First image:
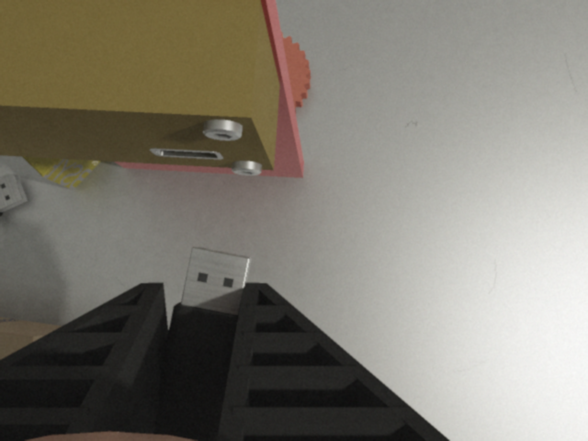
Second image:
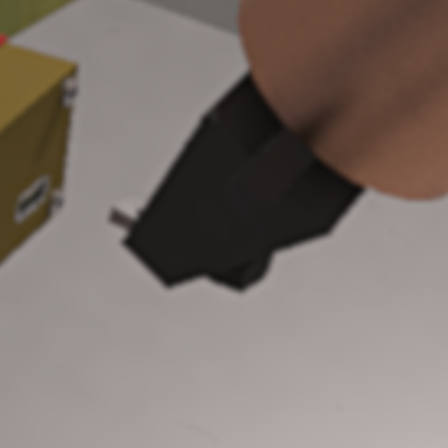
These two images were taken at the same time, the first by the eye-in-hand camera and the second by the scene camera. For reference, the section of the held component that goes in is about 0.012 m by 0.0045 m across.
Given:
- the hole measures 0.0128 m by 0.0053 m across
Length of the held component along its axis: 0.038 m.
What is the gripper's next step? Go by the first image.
Swing the held component's rear end 7 degrees right and 6 degrees to the near side, pivoting on its tip. Turn it 3 degrees counterclockwise, as seen from its rear end. Move the held component 8.9 mm left and 2.0 mm to the far side. Then guide it straight in.
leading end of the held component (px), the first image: (222, 251)
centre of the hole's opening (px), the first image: (186, 153)
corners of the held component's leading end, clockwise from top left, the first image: (191, 246), (195, 246), (251, 257), (250, 258)
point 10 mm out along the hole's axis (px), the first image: (182, 200)
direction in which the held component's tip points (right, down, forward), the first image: [0.19, -0.98, 0.03]
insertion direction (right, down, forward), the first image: [0.07, -0.99, 0.12]
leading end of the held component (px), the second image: (123, 205)
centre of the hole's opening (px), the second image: (32, 198)
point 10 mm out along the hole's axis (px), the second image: (68, 210)
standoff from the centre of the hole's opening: 20.1 mm
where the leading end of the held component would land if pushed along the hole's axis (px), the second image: (50, 181)
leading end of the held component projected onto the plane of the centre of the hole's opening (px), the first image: (229, 156)
